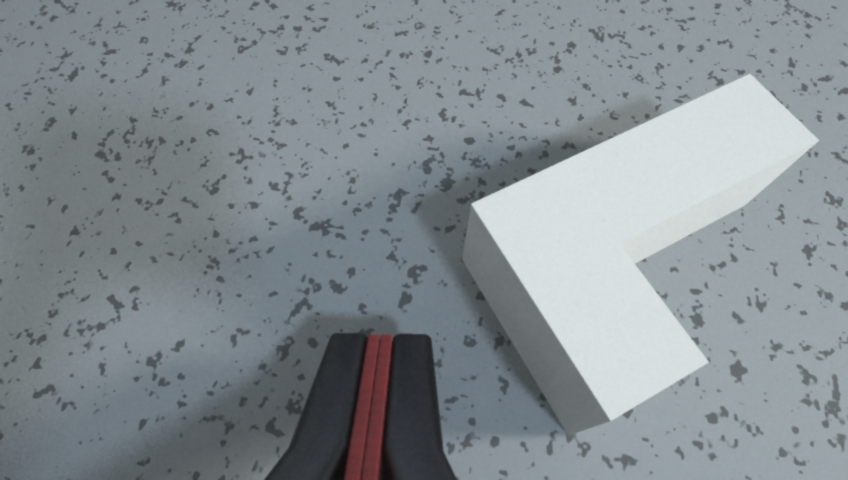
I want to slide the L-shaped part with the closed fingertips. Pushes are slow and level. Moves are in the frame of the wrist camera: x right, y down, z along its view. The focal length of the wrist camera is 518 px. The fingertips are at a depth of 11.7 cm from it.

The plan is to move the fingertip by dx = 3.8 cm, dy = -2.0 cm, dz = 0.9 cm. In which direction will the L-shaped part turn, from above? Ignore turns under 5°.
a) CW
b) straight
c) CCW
b

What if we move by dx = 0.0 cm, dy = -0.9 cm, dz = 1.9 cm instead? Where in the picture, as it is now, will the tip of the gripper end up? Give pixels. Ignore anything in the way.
[387, 309]

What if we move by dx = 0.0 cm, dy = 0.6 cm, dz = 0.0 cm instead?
[381, 387]
